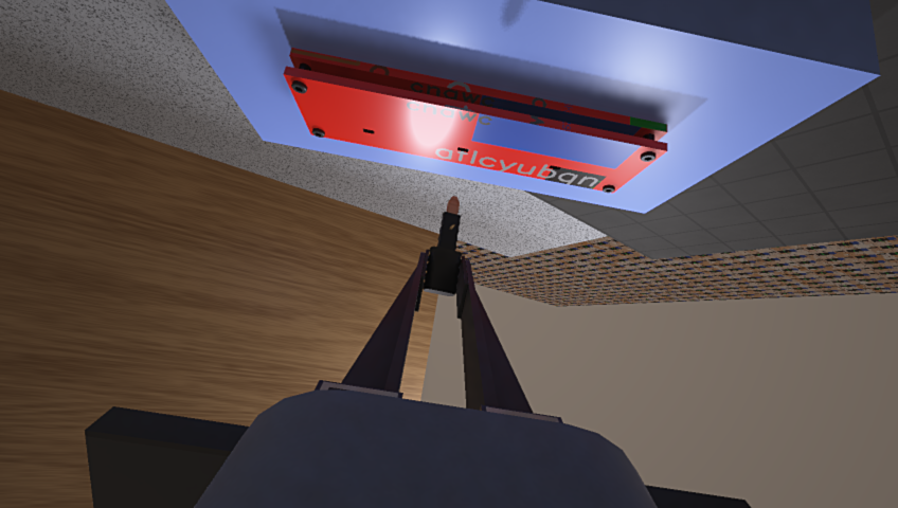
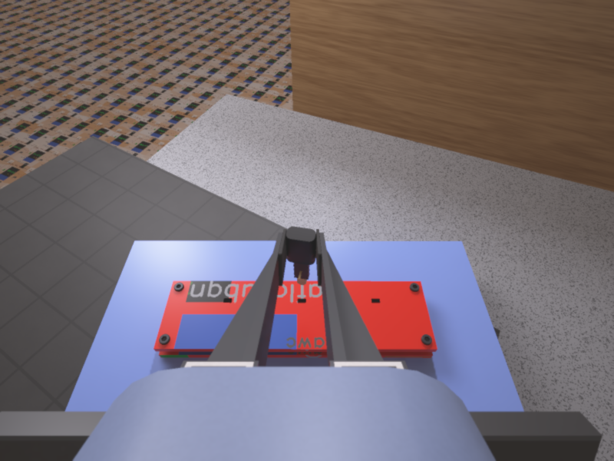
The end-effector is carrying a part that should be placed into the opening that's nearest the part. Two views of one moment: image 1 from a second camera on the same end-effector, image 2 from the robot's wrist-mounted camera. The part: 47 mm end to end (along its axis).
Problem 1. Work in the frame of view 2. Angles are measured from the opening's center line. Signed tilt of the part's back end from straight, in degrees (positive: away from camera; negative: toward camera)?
-2°
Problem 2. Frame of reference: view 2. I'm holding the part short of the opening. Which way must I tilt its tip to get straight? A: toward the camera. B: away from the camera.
A
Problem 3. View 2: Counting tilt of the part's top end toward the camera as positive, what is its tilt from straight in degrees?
2°
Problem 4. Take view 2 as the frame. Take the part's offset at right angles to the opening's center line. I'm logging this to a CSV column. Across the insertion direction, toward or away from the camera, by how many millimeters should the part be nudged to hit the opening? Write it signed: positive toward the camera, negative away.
-4.9
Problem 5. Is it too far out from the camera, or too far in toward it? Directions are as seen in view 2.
Too far in toward the camera, 4.9 mm.
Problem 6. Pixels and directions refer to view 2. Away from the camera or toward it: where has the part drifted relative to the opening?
Toward it
